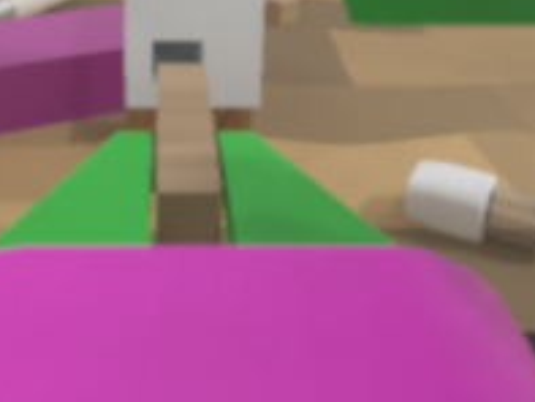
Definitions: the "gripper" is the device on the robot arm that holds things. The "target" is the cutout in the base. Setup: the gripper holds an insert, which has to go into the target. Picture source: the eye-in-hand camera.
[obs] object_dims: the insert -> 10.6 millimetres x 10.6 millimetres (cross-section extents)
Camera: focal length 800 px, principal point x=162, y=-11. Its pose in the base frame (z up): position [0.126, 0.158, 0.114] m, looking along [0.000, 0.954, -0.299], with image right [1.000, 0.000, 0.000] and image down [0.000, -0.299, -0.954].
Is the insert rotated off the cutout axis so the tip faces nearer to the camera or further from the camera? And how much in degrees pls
0°
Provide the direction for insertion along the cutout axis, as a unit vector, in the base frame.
[0.00, 1.00, 0.00]
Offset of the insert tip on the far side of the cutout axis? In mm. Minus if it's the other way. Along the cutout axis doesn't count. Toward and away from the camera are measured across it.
0.2
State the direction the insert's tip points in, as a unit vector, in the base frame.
[0.00, 1.00, 0.00]
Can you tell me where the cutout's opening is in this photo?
x=177, y=64
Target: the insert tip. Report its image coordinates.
x=181, y=84
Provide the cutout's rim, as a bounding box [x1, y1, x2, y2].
[152, 40, 203, 88]
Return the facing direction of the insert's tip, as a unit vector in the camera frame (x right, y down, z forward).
[0.00, -0.30, 0.95]
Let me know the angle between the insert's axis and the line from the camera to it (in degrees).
25
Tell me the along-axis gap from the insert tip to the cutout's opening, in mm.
11.3
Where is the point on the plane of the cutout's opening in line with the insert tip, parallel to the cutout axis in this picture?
x=180, y=65
